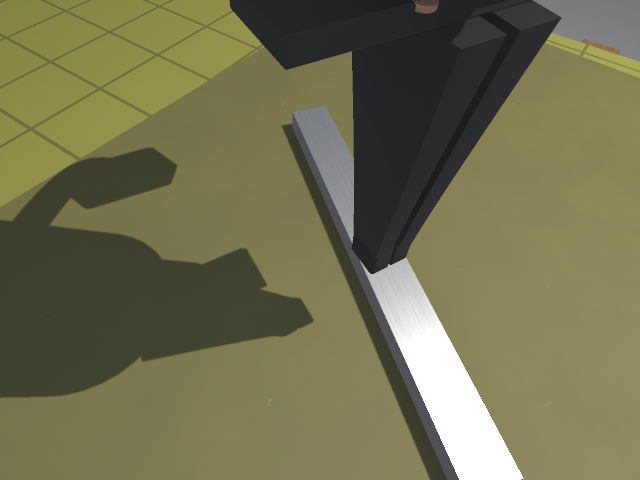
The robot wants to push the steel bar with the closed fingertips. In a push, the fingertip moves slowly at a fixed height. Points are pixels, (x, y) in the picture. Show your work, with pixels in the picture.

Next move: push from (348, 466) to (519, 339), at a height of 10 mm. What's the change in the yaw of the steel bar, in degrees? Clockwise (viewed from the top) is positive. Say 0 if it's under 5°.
Center of mass: (374, 252)
Looking along the push, its line passes 79 mm right of the center of mass.
Pushing on the right turns it counterclockwise.
Answer: -28
